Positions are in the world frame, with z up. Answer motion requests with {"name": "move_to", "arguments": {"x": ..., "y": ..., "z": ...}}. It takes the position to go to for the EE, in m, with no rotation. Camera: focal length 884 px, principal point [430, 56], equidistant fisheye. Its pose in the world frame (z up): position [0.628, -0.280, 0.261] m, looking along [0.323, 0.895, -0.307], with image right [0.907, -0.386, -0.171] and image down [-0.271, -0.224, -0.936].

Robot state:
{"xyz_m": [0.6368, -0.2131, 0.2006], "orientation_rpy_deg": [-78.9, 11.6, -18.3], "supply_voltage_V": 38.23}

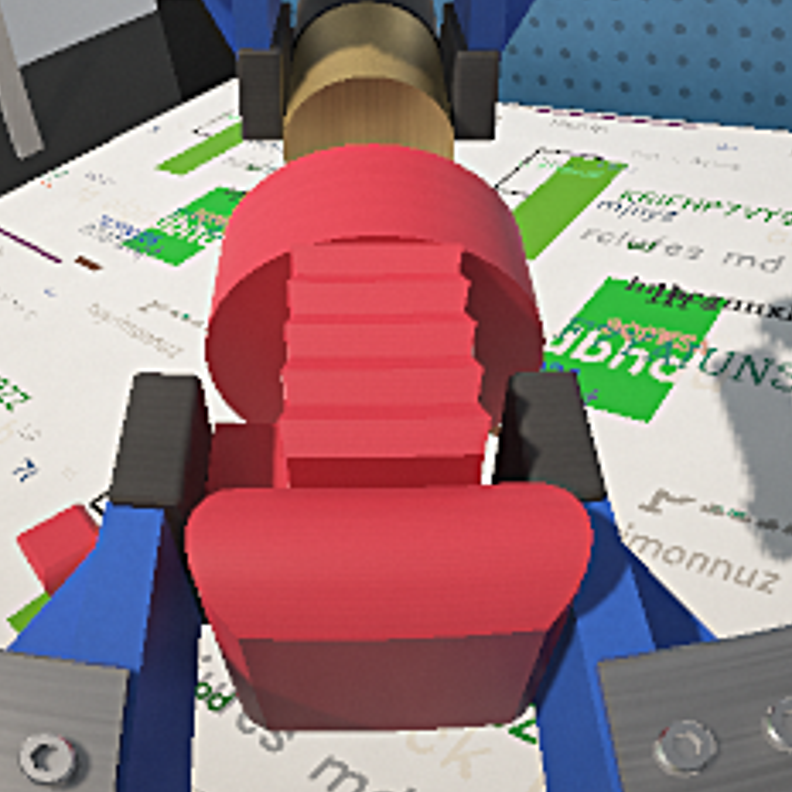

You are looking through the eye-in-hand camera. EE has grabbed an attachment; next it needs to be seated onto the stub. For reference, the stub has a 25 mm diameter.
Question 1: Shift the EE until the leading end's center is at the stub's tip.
{"name": "move_to", "arguments": {"x": 0.6455, "y": -0.1900, "z": 0.2053}}

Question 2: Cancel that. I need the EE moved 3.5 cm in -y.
{"name": "move_to", "arguments": {"x": 0.6368, "y": -0.2481, "z": 0.2006}}
